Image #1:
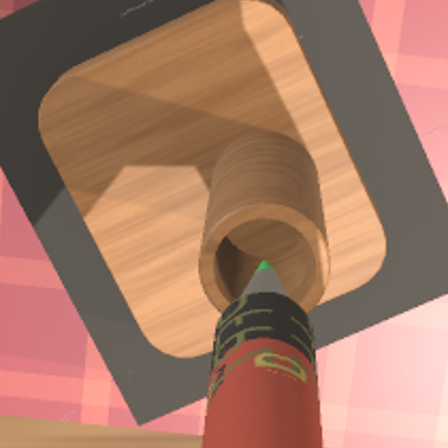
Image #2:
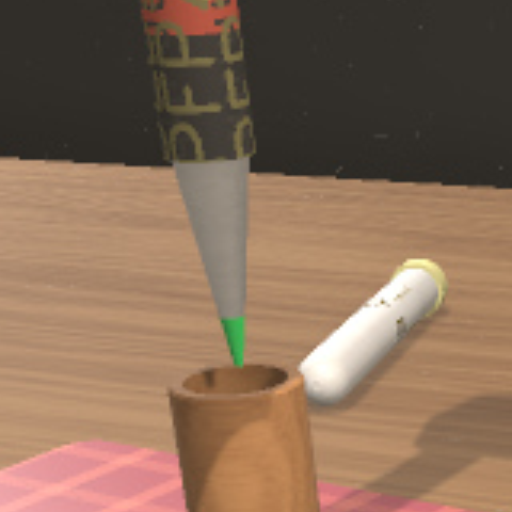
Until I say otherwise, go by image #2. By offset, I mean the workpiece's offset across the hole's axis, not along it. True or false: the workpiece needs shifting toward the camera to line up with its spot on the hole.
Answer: True
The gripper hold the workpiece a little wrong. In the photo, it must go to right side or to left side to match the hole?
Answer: Left side
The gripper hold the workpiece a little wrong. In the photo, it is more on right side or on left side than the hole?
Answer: Right side
